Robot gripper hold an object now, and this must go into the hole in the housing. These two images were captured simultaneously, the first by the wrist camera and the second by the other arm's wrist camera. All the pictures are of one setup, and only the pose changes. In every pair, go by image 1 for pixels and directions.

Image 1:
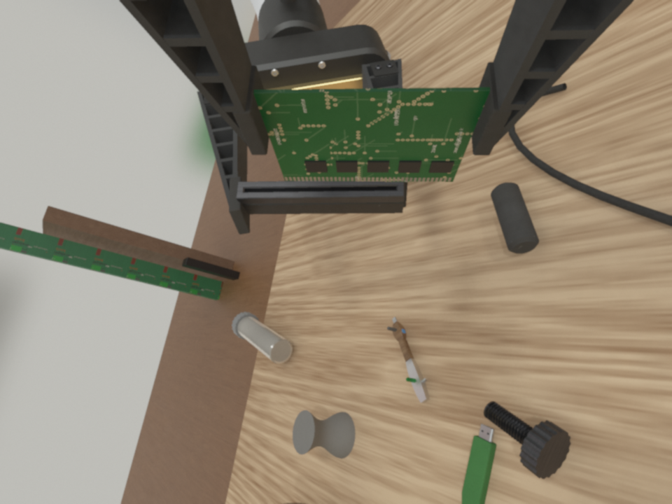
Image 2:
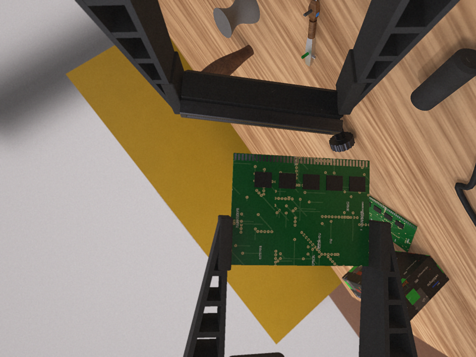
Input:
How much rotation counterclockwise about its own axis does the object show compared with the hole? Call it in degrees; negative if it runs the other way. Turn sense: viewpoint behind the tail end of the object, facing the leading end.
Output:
0

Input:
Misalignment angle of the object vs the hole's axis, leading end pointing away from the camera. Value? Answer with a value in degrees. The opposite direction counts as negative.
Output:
-1

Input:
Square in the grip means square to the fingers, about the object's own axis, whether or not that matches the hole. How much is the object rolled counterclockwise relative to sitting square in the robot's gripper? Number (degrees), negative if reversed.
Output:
0

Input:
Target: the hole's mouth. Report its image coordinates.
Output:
[318, 188]

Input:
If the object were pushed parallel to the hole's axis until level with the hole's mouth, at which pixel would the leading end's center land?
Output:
[368, 193]

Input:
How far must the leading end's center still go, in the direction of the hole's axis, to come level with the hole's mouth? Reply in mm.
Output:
14.9 mm

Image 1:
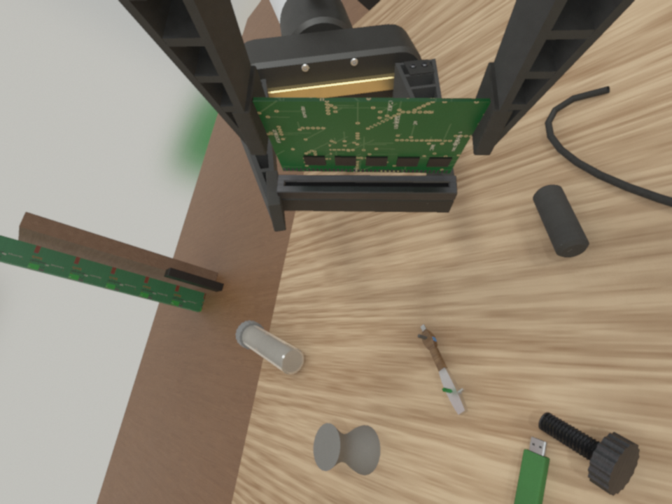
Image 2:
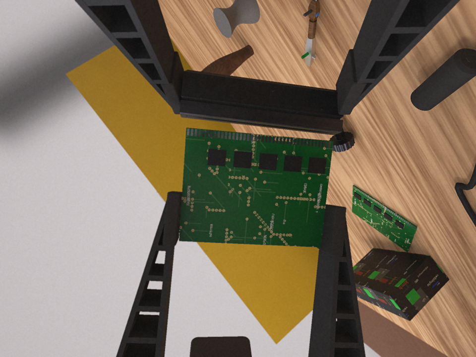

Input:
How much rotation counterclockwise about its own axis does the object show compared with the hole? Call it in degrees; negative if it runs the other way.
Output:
0

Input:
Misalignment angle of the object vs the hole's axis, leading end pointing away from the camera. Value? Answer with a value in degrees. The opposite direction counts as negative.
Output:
+8

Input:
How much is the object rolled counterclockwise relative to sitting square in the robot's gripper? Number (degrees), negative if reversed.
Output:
0

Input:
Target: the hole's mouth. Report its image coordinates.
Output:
[365, 183]

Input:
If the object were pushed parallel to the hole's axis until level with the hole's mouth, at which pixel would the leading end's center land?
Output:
[365, 177]

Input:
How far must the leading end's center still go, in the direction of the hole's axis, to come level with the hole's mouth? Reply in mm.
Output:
6.0 mm

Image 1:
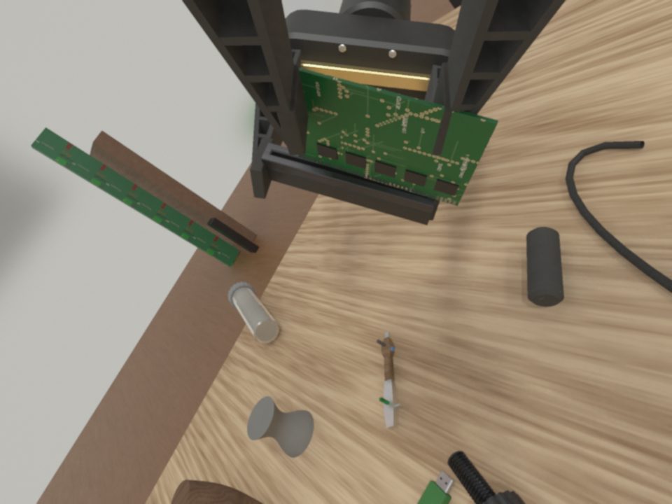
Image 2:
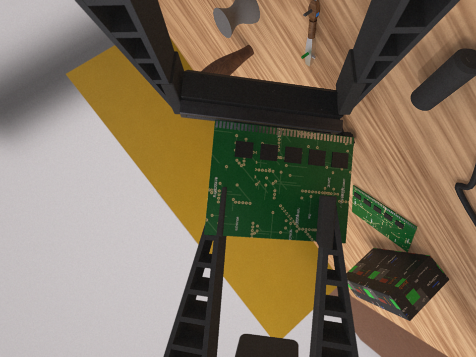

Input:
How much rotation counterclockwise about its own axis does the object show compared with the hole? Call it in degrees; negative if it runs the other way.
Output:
-2

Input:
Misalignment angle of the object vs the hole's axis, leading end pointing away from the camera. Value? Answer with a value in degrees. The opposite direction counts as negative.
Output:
0

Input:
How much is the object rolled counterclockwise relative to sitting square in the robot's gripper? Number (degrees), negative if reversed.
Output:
-19

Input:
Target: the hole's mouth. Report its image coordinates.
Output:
[347, 173]

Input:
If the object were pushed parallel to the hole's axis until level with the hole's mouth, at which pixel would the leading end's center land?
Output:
[375, 180]

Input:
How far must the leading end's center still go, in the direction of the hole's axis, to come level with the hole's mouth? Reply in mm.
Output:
0.7 mm

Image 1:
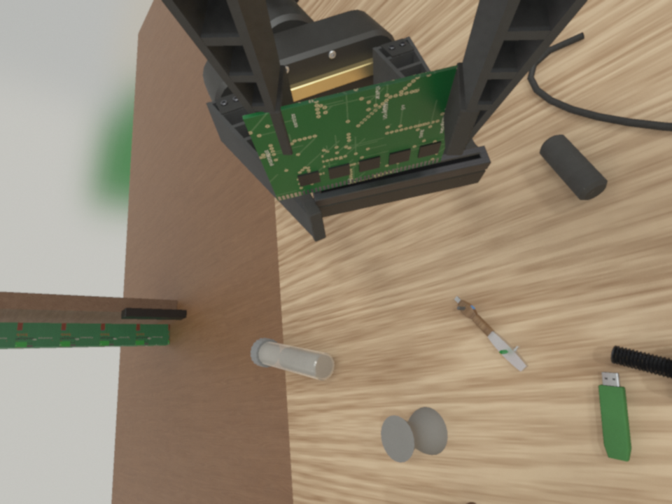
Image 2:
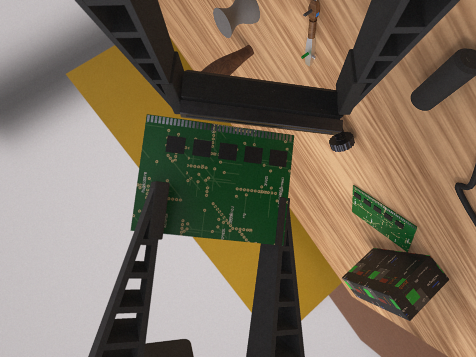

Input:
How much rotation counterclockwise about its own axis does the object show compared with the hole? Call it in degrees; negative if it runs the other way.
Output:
+1

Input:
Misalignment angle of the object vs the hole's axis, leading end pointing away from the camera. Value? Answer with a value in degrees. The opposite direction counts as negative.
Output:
-1

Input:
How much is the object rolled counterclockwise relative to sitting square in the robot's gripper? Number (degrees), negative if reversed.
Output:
+16

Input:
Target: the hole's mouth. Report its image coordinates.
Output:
[401, 172]

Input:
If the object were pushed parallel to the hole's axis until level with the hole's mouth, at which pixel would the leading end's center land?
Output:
[359, 182]

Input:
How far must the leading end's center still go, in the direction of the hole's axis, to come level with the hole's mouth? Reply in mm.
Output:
2.6 mm
